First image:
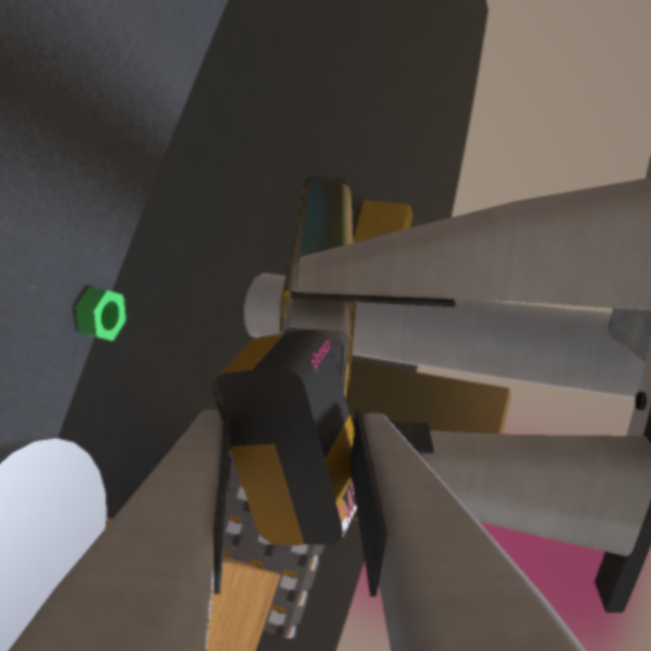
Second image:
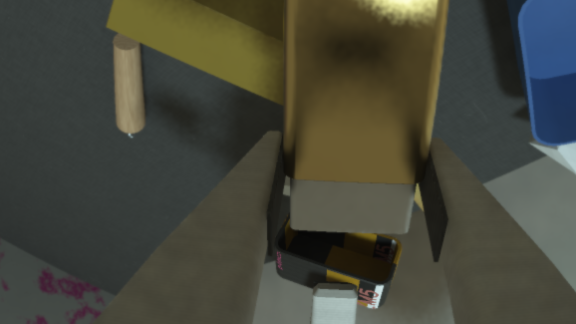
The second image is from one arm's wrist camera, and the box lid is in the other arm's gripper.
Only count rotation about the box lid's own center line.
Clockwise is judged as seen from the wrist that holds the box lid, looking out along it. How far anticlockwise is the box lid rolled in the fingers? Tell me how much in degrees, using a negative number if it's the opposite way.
18
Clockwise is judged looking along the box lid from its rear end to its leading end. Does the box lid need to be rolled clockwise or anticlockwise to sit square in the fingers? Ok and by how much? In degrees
clockwise, 18°
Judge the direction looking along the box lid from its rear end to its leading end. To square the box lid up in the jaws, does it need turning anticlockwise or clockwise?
clockwise
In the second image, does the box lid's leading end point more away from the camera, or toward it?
toward
